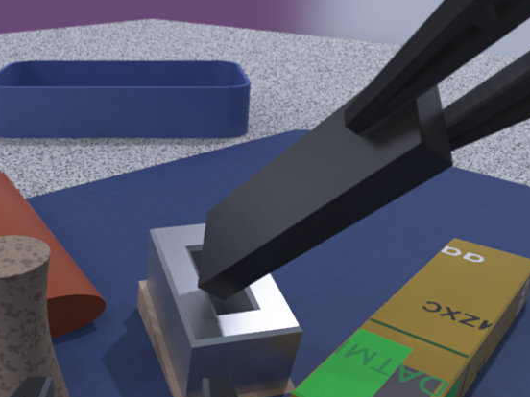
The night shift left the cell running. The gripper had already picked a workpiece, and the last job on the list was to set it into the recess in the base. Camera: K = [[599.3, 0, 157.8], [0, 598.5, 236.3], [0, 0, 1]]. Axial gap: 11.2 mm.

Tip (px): (214, 255)
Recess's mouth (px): (221, 276)
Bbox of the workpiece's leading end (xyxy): [196, 212, 230, 301]
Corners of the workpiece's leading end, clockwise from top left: (206, 212), (230, 225), (223, 301), (196, 287)
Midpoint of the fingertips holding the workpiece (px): (376, 141)
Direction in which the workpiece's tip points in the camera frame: [-0.54, 0.44, 0.72]
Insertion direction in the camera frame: [-0.05, 0.78, 0.62]
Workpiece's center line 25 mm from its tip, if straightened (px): (227, 171)
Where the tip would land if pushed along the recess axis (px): (209, 287)

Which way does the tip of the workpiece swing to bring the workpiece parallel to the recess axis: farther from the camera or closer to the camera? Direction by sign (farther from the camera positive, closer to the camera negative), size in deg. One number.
-13

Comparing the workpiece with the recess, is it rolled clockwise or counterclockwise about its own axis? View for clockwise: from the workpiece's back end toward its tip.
Clockwise

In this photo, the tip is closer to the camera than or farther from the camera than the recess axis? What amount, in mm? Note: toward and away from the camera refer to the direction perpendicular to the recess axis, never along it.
5 mm closer

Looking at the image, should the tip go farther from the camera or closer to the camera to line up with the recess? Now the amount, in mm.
5 mm farther

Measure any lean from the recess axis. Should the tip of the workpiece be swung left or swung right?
It should be swung right.

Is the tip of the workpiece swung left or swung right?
It's swung left.
